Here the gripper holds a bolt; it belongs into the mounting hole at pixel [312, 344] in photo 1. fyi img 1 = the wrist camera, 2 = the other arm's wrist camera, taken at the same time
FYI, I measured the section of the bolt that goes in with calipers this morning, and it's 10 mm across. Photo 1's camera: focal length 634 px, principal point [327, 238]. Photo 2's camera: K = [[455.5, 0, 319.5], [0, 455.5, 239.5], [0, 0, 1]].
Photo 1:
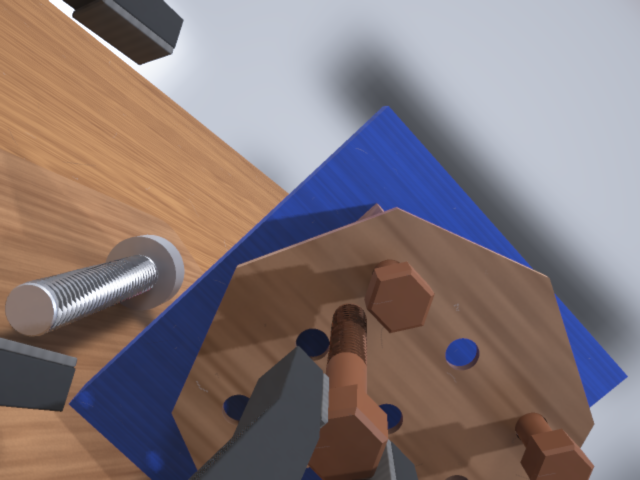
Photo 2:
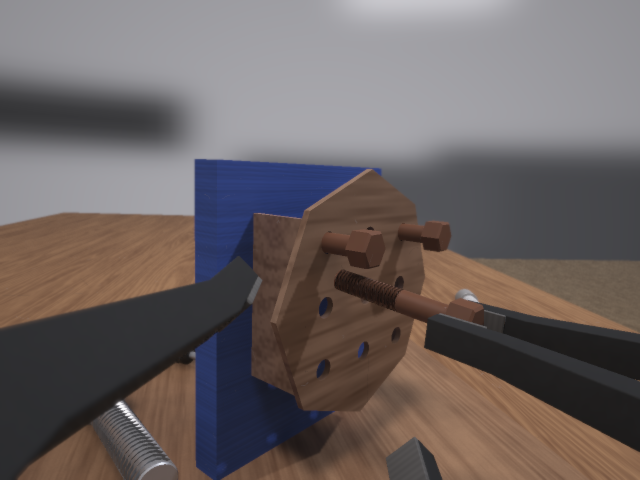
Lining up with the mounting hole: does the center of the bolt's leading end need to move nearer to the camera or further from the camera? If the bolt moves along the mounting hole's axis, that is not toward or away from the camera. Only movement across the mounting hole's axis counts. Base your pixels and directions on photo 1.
further
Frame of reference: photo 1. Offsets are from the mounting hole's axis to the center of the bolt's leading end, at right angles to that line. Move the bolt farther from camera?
Yes
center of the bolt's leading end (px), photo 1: [349, 318]
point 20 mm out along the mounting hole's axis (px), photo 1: [312, 371]
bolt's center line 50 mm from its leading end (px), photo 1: [344, 409]
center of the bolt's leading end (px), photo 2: [340, 279]
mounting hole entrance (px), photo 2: [325, 307]
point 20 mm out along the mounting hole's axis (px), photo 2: [360, 317]
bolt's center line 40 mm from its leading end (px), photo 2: [417, 306]
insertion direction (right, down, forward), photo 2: [-0.76, -0.12, 0.64]
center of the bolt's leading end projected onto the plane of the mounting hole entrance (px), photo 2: [326, 276]
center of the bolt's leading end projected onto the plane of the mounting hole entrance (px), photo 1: [348, 309]
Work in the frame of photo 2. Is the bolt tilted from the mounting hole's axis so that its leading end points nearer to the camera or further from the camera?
nearer
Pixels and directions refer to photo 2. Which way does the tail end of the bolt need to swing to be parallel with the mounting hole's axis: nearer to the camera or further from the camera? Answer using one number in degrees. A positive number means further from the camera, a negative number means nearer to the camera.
-2
